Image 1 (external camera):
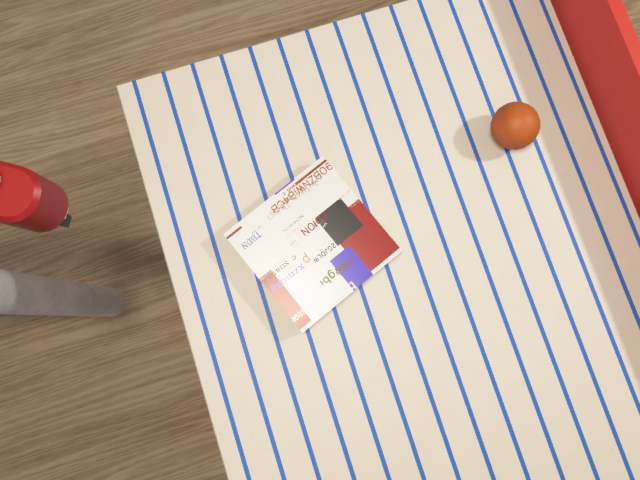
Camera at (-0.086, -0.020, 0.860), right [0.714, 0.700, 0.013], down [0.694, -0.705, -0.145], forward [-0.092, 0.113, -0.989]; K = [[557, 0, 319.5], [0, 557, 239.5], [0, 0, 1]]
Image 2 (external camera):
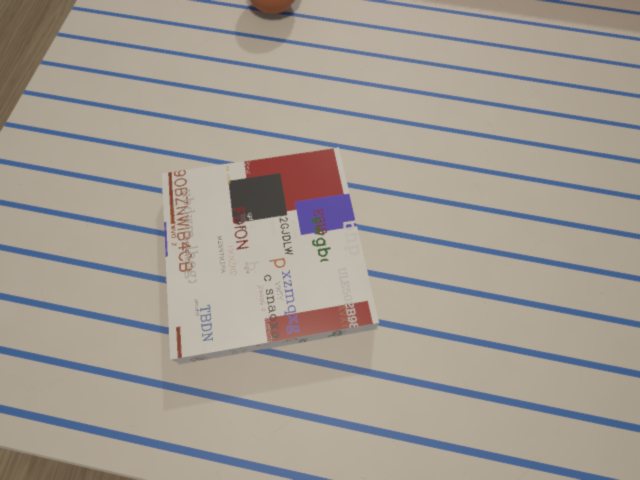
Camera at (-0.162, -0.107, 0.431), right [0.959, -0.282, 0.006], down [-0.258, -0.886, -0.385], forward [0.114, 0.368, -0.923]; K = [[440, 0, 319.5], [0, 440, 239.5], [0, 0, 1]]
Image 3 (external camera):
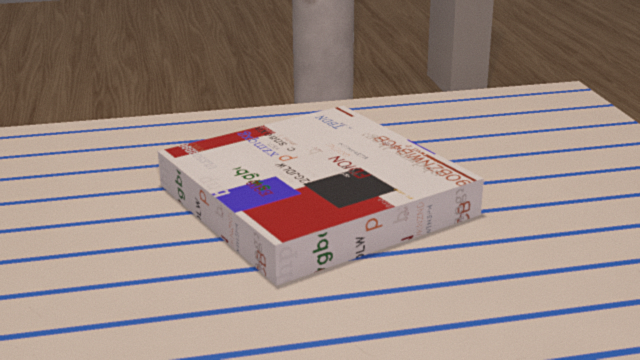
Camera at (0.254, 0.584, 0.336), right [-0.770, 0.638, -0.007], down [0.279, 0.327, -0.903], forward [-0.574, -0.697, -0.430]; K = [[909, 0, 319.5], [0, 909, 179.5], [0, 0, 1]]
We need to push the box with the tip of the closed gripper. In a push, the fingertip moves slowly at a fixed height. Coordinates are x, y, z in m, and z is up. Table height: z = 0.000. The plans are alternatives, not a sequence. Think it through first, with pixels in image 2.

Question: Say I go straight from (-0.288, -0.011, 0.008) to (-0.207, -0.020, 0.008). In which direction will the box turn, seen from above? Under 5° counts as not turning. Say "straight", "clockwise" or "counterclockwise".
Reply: Center of mass: (264, 248)
Path: (160, 356) to (246, 341)
Looking along the push, its line passes 0.088 m right of the center of mass.
Pushing on the right turns it counterclockwise.
Answer: counterclockwise

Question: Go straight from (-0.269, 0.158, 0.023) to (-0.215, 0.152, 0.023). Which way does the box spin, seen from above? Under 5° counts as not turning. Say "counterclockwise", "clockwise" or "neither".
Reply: Center of mass: (264, 248)
Path: (149, 192) to (200, 184)
Looking along the push, its line passes 0.081 m left of the center of mass.
Pushing on the left turns it clockwise.
Answer: clockwise

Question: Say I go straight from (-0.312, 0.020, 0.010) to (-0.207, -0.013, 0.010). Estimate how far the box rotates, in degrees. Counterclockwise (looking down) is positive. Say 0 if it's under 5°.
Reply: Center of mass: (264, 248)
Path: (129, 331) to (244, 335)
Looking along the push, its line passes 0.086 m right of the center of mass.
Pushing on the right turns it counterclockwise.
Answer: 25

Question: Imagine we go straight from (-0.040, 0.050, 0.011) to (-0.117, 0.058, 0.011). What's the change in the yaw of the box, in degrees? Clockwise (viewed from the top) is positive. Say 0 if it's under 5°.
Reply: Center of mass: (264, 248)
Path: (388, 231) to (314, 242)
The line of the push goes through the center of mass.
That leaves almost no lever to turn it.
Answer: 0

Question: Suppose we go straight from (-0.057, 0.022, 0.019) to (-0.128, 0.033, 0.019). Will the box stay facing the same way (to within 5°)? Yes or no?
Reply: Center of mass: (264, 248)
Path: (382, 256) to (311, 265)
Looking along the push, its line passes 0.024 m left of the center of mass.
Pushing on the left turns it clockwise.
Answer: No
